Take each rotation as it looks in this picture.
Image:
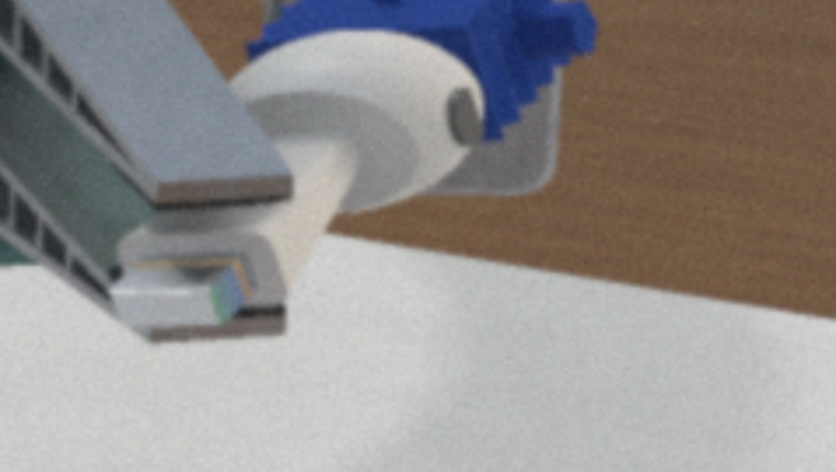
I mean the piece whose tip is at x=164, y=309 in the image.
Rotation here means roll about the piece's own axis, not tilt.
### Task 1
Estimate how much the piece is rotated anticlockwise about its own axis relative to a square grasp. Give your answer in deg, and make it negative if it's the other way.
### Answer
16
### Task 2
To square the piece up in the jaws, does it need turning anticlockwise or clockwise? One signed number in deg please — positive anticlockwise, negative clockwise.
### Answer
-16
